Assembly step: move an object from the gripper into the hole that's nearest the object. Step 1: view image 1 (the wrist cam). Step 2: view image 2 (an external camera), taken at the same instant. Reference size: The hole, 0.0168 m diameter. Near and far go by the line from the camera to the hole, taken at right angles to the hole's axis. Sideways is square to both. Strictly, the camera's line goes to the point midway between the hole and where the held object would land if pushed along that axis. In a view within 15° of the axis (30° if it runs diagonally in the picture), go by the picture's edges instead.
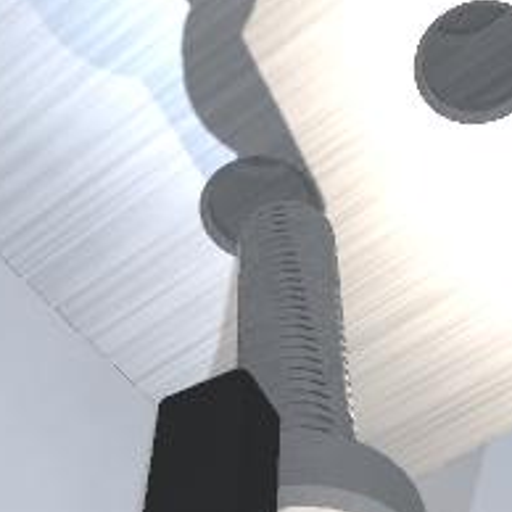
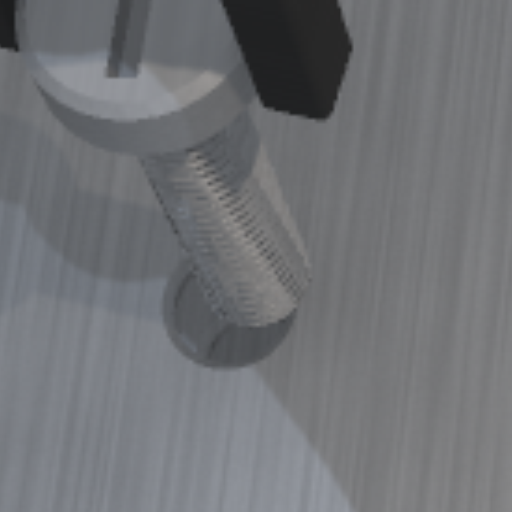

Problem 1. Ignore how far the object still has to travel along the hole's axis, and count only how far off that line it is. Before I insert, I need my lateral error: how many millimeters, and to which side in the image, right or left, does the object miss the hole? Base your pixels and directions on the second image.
5 mm, right

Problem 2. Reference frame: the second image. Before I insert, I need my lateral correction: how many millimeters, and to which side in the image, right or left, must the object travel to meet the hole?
5 mm, left

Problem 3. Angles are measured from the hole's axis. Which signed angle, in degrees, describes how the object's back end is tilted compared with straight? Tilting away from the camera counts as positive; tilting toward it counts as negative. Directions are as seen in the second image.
+5°

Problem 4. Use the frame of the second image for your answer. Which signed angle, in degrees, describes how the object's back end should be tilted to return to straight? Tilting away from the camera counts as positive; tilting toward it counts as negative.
-5°

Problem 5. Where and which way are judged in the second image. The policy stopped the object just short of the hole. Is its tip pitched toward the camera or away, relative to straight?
Its tip is pitched toward the camera.
